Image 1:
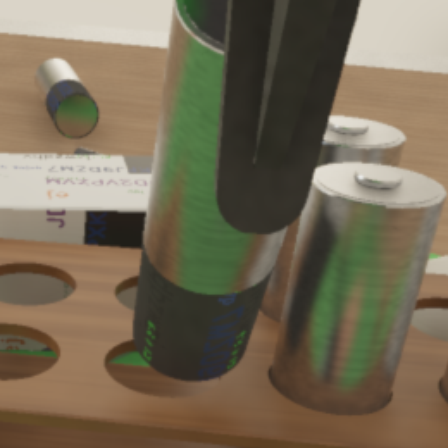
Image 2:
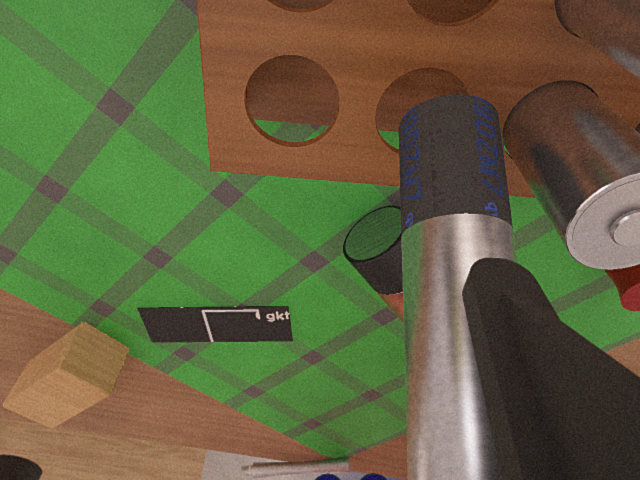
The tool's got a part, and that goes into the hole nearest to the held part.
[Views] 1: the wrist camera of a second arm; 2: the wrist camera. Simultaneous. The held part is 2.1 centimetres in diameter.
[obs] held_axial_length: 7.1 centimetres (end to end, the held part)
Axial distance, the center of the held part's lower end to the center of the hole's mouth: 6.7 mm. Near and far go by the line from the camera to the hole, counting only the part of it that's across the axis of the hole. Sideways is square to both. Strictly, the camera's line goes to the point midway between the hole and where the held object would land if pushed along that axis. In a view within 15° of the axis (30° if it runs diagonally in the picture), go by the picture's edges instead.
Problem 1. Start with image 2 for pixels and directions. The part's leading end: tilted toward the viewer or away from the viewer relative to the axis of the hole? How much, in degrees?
Toward, 25°

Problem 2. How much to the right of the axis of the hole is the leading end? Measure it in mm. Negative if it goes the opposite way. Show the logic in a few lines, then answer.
Leading end at (447, 125), hole at (422, 115)
Gap along the axis ≈ 6.7 mm
Pushed straight in, it lands at (441, 112)
Its miss has a component of 18.8 px to the right
Scale that way ≈ 4.59 px/mm
Offset = 18.8 / 4.59 = 4.1 mm
=> 4.1

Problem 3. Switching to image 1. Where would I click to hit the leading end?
(189, 333)

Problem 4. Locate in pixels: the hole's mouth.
(162, 365)

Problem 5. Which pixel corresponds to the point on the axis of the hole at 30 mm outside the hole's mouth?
(181, 213)

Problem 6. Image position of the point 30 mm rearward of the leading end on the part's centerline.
(214, 226)

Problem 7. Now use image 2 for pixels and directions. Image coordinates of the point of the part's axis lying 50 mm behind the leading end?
(464, 359)

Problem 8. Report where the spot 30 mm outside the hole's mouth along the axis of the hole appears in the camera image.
(447, 186)

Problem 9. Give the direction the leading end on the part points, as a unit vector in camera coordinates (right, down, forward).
[0.04, -0.93, 0.38]

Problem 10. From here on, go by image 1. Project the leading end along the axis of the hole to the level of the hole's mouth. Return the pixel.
(185, 365)
